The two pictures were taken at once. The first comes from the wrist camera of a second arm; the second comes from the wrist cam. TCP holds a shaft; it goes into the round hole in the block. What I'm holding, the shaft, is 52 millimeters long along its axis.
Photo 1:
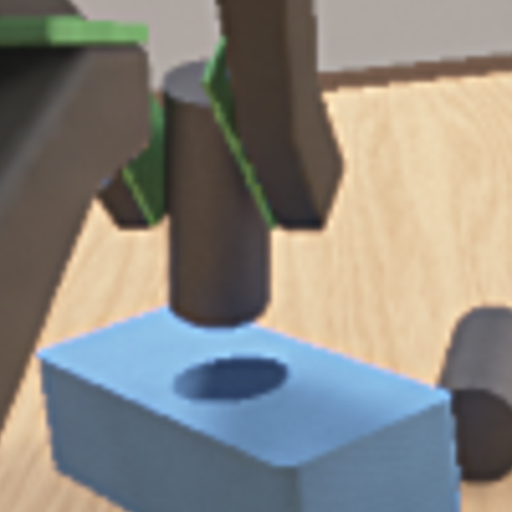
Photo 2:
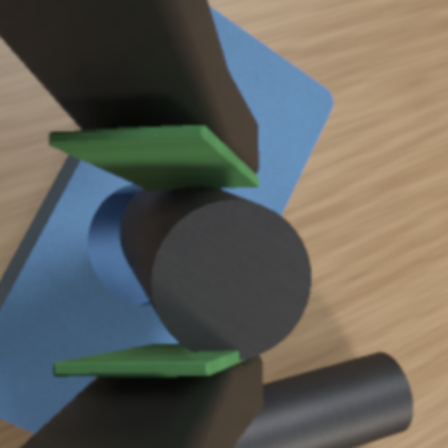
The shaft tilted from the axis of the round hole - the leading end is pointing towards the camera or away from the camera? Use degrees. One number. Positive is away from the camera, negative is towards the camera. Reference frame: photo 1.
+14
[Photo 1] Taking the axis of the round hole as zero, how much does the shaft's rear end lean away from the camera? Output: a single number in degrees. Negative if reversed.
-14
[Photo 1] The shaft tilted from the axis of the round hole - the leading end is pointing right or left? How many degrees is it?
left, 6 degrees
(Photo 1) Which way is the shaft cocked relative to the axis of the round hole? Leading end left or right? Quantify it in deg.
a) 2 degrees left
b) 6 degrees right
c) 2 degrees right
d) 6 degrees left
d
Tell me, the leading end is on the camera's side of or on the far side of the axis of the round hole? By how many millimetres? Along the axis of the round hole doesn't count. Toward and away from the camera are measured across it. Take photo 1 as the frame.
far side, 1 mm
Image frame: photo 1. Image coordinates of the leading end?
(218, 301)
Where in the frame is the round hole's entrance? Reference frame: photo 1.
(230, 378)
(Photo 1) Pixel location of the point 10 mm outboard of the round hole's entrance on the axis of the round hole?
(224, 334)
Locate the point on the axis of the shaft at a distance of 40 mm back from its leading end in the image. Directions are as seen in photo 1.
(217, 133)
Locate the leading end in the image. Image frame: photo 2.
(177, 234)
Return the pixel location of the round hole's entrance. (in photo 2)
(149, 244)
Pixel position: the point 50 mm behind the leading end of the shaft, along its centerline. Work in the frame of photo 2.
(231, 279)
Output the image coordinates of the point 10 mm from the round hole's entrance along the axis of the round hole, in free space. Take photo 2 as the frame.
(163, 240)
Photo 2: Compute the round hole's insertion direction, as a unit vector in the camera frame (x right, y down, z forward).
[-0.44, 0.00, 0.90]
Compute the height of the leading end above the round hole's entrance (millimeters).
17 mm
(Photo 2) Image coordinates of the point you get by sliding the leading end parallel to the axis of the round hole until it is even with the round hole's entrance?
(151, 240)
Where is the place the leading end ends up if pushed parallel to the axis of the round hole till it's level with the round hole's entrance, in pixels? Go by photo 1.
(228, 377)
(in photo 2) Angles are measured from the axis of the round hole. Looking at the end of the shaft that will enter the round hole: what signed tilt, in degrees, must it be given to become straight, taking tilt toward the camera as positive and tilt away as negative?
13°
